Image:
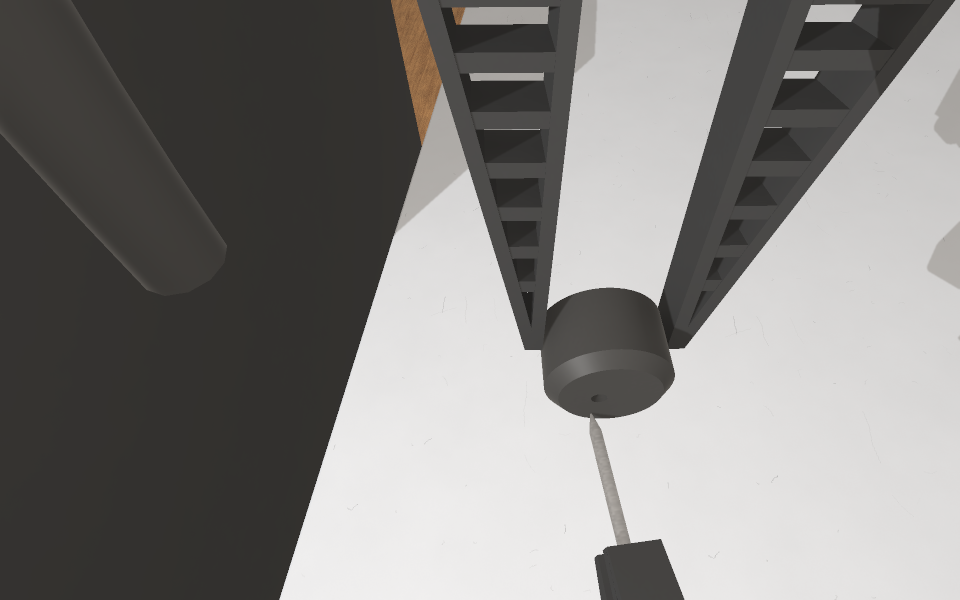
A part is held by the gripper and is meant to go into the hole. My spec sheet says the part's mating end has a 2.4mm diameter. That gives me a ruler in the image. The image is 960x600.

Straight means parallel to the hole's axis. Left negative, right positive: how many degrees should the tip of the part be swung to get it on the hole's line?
6°
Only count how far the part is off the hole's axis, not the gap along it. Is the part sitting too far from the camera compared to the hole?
Yes
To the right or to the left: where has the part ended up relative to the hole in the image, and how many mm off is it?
To the left, 2.0 mm
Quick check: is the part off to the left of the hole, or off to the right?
It's off to the left.
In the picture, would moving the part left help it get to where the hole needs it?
No
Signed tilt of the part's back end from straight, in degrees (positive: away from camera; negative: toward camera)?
+6°
